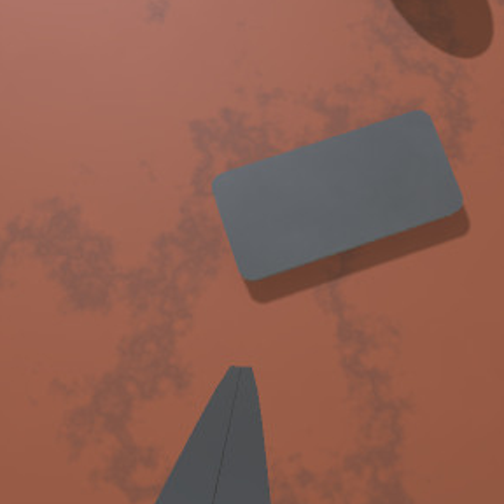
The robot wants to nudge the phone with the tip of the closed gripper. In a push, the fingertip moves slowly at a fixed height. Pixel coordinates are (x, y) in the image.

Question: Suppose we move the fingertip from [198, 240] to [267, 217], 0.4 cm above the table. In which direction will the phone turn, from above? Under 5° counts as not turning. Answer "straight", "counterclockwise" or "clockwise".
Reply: straight
